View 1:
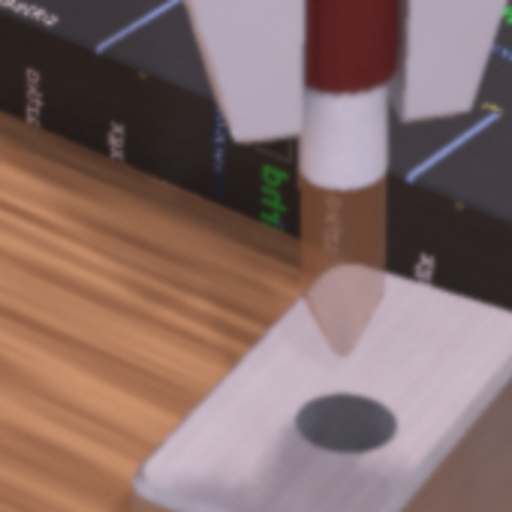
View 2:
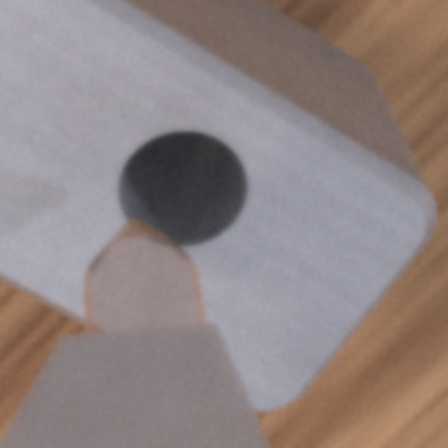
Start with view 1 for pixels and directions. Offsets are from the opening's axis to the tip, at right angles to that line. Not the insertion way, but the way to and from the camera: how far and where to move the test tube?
4.4 mm closer to the camera

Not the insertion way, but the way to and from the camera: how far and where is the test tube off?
4.4 mm too far from the camera

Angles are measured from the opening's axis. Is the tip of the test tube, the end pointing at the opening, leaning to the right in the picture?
Yes

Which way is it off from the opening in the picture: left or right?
Left
